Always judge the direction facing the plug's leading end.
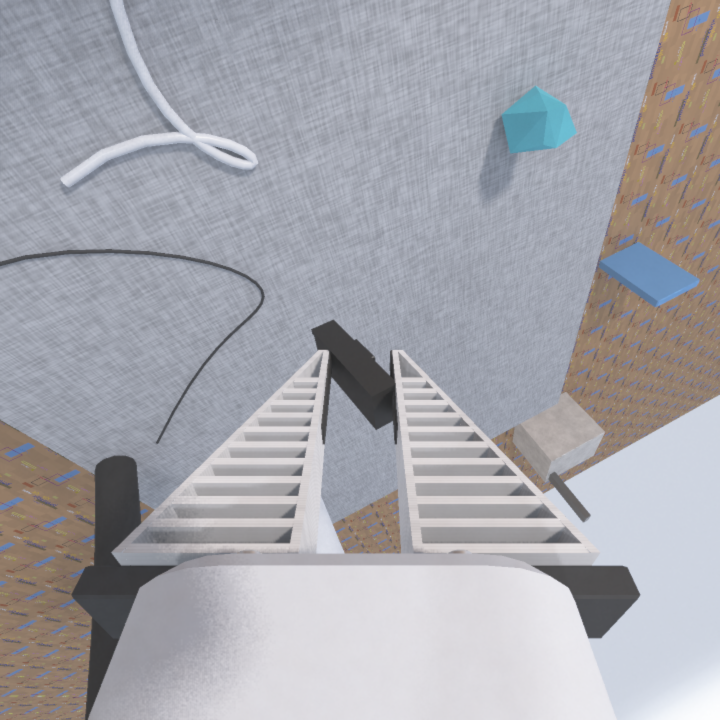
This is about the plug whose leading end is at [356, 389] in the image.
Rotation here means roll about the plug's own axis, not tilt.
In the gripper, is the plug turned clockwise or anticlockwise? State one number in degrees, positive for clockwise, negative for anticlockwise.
+31
